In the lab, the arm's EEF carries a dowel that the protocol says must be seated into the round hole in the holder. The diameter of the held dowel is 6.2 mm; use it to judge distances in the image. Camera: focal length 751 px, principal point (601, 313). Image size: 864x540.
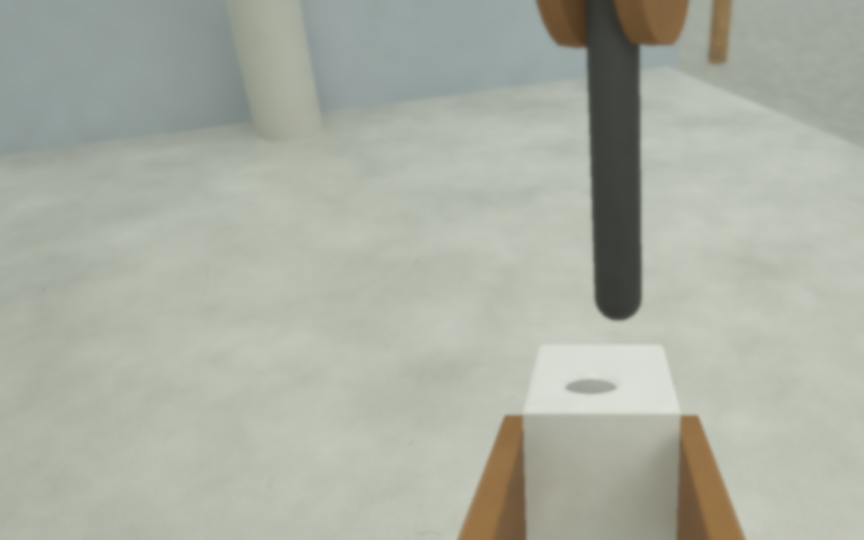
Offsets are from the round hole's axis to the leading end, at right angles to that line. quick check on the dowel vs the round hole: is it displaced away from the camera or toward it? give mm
toward the camera, 4 mm
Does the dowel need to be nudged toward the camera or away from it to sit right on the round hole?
Away from it
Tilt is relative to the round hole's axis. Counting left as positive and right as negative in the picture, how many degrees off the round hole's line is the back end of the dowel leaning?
2°
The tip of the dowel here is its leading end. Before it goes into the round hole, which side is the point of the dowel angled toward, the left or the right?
It's angled toward the right.
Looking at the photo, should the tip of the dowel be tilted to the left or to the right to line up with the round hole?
To the left.
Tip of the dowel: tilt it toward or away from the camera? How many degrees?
Toward, 4°
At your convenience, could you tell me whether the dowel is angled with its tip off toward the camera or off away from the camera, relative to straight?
Away
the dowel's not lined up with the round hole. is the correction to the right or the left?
to the left
